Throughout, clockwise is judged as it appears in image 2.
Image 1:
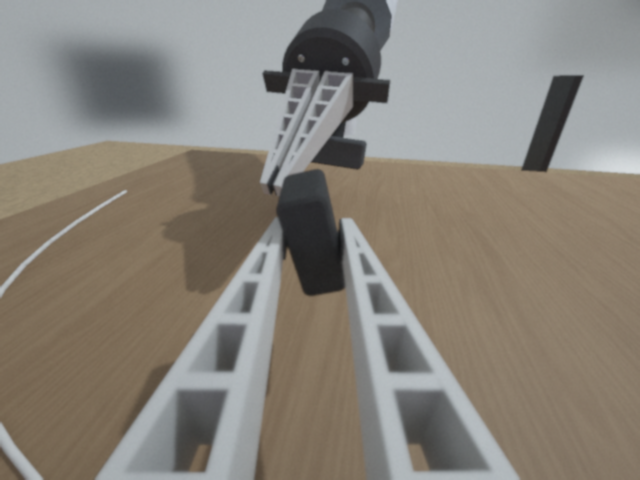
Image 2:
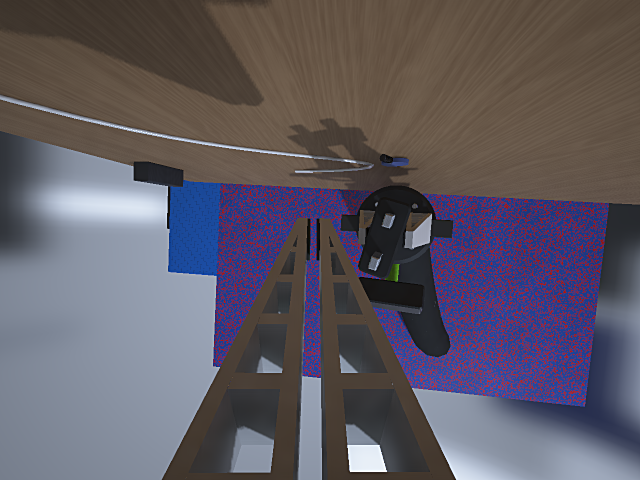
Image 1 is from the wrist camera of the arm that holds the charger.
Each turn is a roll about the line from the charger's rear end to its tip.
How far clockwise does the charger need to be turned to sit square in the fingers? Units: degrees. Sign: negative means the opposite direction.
-14
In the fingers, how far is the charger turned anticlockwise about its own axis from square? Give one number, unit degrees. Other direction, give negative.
-14
